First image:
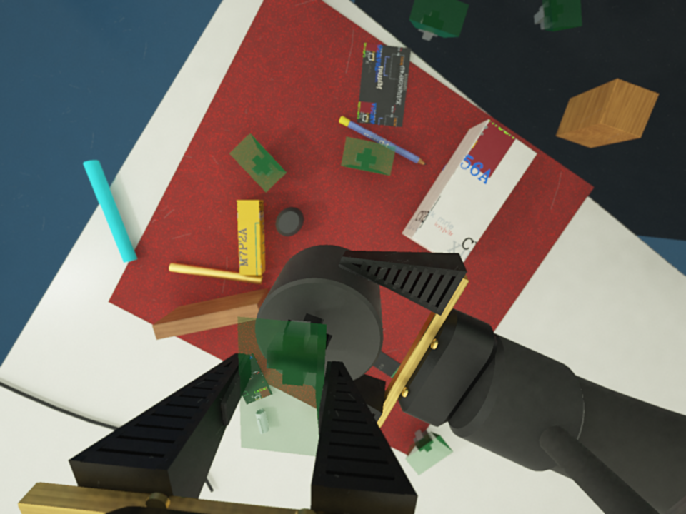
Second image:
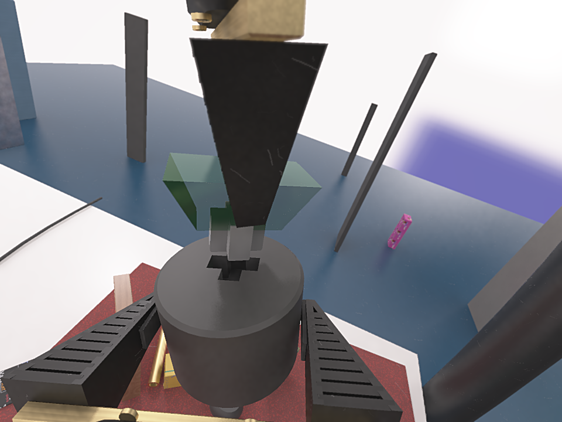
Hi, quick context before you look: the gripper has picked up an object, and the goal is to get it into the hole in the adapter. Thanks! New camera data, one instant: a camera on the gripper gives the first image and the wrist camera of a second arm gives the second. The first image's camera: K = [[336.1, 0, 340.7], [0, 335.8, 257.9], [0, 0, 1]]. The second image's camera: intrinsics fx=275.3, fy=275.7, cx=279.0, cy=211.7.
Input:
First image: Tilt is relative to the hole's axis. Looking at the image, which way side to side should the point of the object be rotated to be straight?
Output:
Left
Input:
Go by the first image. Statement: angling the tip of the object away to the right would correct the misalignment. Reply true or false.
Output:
false
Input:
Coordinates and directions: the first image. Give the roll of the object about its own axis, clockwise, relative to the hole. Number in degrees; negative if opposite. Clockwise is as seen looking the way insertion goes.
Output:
-19
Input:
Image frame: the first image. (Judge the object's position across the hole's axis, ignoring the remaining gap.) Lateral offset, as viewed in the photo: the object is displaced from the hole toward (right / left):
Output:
Left
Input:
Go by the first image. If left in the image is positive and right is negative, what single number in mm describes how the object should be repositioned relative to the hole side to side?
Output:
-2 mm
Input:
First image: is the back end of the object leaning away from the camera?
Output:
no
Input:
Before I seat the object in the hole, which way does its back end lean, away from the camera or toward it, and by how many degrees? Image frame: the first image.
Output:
Toward the camera, by 7 degrees.
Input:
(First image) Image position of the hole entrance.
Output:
(307, 334)
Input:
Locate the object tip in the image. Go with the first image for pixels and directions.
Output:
(301, 342)
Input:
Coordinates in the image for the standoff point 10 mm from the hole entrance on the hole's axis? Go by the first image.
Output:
(304, 347)
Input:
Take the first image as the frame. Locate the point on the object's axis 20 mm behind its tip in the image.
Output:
(291, 365)
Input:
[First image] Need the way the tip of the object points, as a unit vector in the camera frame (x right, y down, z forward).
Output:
[0.09, -0.25, 0.97]
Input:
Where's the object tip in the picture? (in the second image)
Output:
(235, 245)
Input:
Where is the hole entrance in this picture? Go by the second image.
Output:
(233, 262)
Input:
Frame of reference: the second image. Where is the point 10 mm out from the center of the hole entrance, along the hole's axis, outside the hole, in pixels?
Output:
(232, 245)
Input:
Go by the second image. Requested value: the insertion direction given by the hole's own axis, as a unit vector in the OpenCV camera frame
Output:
[-0.03, 0.87, 0.49]
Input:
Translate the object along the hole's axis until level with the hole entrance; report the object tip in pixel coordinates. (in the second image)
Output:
(236, 259)
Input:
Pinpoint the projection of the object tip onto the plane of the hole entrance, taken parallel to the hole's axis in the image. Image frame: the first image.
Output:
(304, 332)
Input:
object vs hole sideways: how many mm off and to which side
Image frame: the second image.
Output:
1 mm, right
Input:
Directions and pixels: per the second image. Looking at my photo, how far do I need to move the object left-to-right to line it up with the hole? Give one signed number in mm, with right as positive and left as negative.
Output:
-1 mm
